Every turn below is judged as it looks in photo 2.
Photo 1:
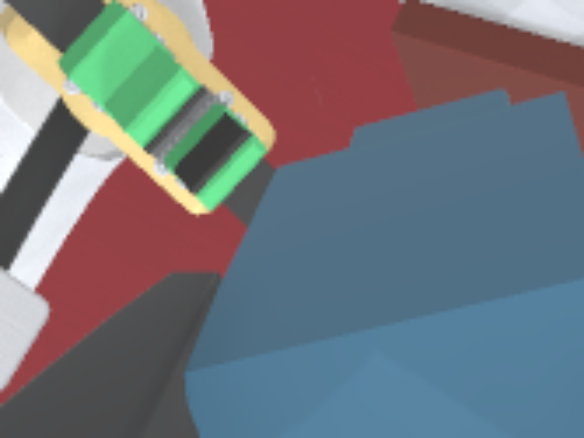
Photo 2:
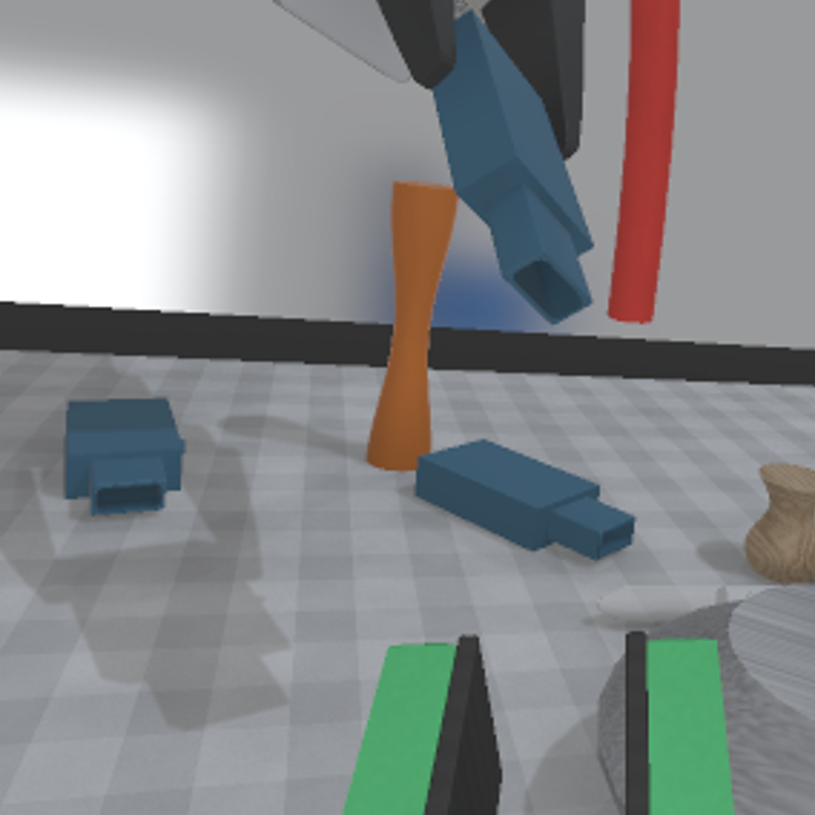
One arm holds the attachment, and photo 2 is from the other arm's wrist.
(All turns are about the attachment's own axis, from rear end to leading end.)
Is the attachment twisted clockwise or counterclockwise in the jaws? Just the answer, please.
clockwise
